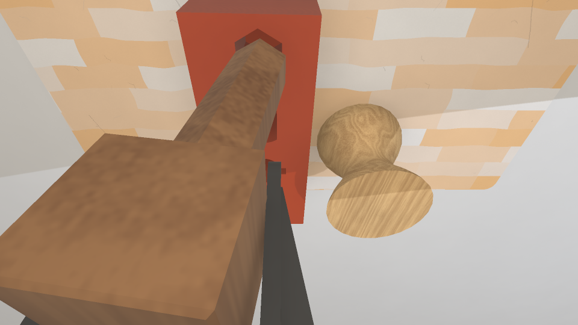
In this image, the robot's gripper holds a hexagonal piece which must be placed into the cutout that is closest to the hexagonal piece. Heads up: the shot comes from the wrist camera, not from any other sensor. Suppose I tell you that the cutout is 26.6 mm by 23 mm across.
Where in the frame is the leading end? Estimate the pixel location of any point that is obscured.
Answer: (261, 66)

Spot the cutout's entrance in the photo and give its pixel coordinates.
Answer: (258, 56)

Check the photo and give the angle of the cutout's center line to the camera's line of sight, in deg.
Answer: 22

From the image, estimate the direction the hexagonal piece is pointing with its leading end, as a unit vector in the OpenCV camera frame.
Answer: [0.14, -0.67, 0.73]

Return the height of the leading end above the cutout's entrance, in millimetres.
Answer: 14.4

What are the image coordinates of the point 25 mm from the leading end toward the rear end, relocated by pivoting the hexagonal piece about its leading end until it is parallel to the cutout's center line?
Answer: (257, 92)

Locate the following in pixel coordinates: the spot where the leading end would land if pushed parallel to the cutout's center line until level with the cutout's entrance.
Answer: (263, 54)

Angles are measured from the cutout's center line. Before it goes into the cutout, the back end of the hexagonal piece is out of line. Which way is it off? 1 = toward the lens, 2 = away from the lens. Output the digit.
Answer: 2

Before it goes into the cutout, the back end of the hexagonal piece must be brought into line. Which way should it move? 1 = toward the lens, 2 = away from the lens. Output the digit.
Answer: 1

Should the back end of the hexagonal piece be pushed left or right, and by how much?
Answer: Right, 8°

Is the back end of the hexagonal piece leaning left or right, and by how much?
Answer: Left, 8°

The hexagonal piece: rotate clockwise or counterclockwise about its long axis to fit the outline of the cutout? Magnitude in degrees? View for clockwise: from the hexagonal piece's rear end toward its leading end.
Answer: 0 degrees

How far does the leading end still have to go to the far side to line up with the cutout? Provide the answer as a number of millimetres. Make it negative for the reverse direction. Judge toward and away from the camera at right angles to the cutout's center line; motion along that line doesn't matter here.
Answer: 1.6
